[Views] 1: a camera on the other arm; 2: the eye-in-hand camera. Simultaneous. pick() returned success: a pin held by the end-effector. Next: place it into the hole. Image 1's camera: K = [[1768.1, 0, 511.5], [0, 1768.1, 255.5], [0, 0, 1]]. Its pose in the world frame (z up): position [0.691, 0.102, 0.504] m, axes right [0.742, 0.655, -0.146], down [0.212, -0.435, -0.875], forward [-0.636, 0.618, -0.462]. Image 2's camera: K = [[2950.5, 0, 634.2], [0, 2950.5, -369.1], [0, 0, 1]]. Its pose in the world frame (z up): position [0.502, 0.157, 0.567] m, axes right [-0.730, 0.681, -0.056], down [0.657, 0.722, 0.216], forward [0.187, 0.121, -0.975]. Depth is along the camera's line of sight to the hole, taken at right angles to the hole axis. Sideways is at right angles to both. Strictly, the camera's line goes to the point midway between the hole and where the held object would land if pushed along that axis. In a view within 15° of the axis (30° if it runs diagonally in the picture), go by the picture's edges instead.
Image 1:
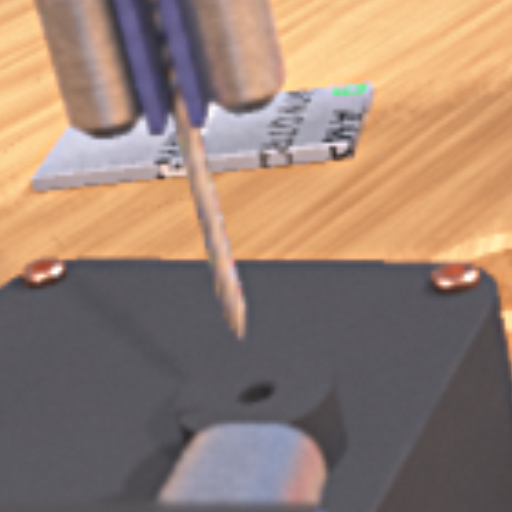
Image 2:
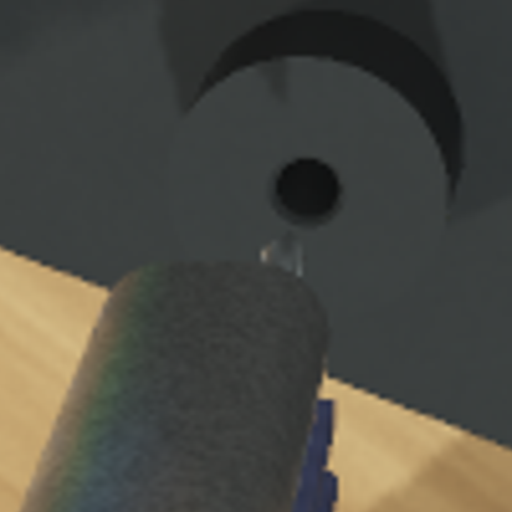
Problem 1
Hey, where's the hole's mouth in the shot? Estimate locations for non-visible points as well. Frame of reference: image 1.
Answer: x=254, y=391

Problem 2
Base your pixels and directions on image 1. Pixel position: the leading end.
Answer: x=241, y=342

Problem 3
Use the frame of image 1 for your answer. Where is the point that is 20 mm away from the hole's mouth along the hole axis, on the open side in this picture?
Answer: x=207, y=208

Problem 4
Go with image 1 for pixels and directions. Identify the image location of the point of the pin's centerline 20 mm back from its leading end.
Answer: x=192, y=149

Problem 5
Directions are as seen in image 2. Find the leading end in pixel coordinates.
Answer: x=289, y=233

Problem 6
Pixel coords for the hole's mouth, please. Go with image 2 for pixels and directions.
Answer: x=306, y=191

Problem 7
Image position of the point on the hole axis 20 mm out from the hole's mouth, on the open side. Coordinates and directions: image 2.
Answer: x=238, y=357

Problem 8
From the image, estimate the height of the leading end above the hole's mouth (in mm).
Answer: 5.6

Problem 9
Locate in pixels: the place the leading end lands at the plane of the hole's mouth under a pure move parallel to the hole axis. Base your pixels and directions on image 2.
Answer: x=306, y=191

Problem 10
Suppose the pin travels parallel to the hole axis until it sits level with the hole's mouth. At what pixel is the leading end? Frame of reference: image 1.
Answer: x=254, y=391

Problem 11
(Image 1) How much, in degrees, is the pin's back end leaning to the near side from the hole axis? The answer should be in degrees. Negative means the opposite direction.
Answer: -3

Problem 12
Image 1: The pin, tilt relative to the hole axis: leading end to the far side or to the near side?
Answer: Near side
